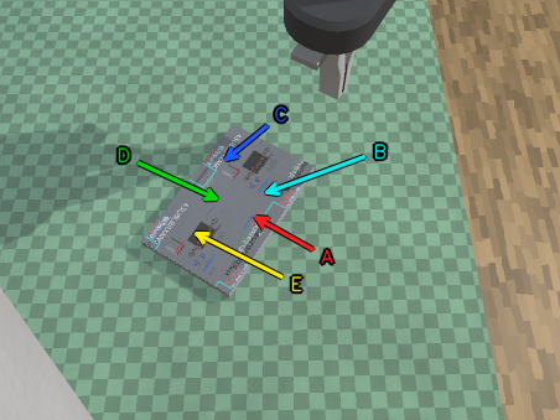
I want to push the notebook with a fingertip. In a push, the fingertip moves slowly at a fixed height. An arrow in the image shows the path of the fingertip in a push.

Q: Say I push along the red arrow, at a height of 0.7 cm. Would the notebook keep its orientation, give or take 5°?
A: Yes.
